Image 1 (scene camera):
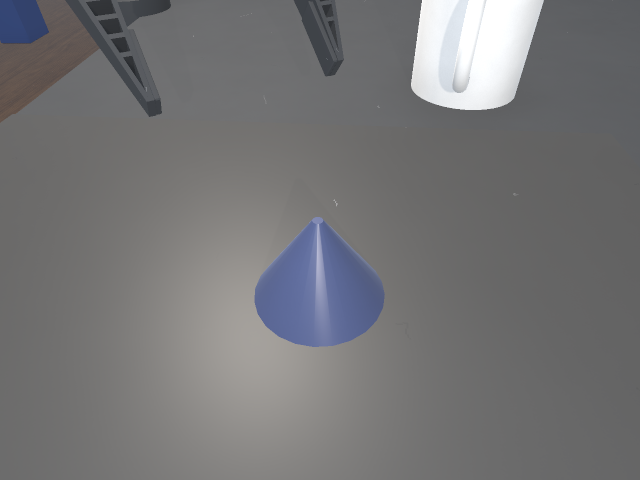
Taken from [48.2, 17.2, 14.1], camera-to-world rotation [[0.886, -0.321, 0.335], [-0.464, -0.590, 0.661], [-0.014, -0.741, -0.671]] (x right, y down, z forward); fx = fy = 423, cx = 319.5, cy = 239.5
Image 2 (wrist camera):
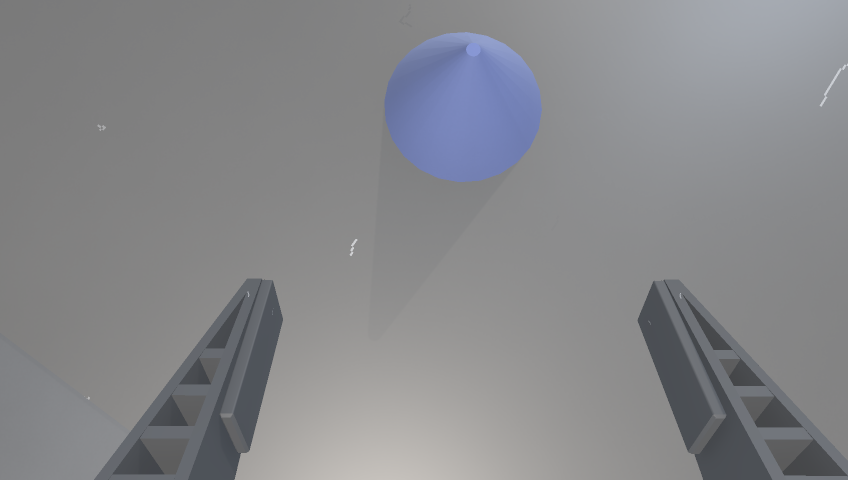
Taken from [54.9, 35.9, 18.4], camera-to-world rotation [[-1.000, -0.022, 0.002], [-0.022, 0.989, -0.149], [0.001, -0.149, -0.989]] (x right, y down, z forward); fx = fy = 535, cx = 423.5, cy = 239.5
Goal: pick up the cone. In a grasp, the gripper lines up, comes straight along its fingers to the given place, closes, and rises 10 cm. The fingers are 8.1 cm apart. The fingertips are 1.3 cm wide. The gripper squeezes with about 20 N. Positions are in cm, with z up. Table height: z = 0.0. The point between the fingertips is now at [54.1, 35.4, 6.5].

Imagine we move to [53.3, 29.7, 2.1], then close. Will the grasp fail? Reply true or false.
true

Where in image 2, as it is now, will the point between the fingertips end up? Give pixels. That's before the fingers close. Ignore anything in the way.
[477, 124]

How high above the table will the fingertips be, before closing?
2.1 cm

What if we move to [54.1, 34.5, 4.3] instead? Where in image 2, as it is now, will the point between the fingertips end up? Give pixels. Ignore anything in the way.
[456, 267]

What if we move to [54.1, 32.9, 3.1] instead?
[454, 216]

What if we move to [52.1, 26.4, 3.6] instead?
[524, 0]

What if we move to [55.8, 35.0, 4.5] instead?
[389, 285]

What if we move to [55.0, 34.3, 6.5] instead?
[419, 249]

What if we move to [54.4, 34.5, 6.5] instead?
[447, 258]

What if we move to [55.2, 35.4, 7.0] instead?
[412, 297]
